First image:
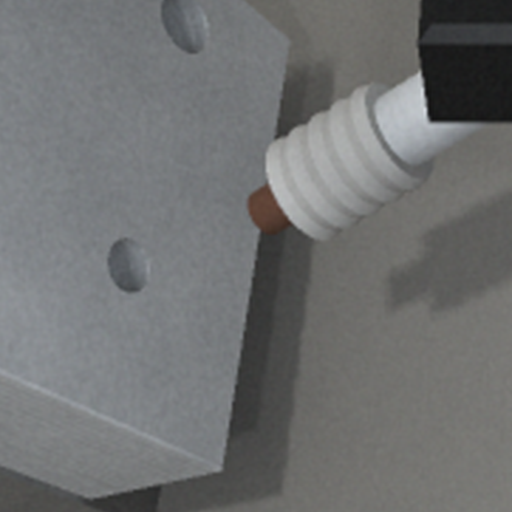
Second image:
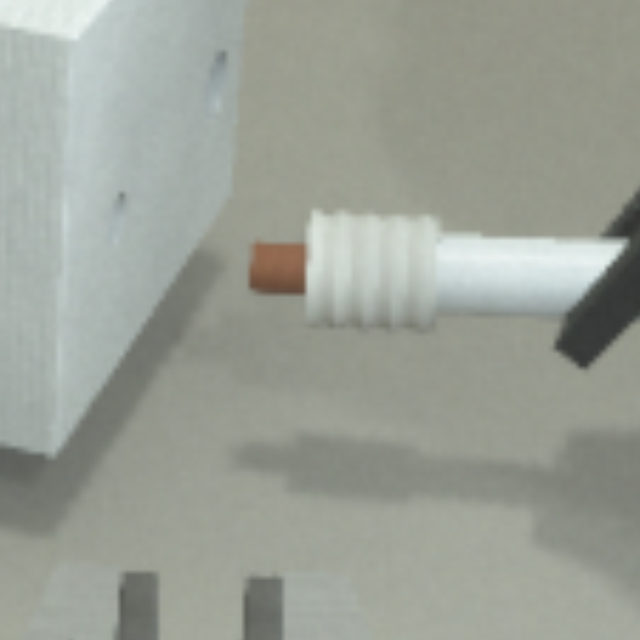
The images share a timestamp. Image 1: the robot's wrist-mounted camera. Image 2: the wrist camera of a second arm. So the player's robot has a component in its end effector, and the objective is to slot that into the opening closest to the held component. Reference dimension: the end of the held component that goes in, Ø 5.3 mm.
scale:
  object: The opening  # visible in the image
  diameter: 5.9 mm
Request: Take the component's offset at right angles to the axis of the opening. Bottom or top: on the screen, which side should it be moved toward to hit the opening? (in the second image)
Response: top

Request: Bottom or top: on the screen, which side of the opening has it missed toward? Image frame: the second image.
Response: bottom

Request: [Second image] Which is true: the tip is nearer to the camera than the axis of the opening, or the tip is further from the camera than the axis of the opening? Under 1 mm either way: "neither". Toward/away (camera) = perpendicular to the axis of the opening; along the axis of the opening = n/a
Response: Further

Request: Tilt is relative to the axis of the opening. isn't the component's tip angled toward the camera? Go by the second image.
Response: yes

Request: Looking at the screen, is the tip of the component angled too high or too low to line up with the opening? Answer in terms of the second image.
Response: Too low

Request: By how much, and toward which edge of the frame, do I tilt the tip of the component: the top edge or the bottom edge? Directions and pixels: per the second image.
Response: 9° toward the top edge
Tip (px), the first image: (263, 213)
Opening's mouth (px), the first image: (129, 265)
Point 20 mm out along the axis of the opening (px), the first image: (276, 218)
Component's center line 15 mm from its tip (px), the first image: (371, 148)
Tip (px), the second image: (252, 267)
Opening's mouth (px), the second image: (117, 220)
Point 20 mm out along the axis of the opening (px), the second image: (306, 259)
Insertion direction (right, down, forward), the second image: [-0.95, -0.20, 0.22]
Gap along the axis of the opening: 13.1 mm
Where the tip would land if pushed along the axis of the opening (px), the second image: (131, 242)
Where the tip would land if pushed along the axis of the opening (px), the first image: (172, 243)

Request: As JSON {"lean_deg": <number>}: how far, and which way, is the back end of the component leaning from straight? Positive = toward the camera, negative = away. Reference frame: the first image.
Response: {"lean_deg": -4}

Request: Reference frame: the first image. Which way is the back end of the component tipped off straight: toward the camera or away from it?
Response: The back end is tipped away from the camera.
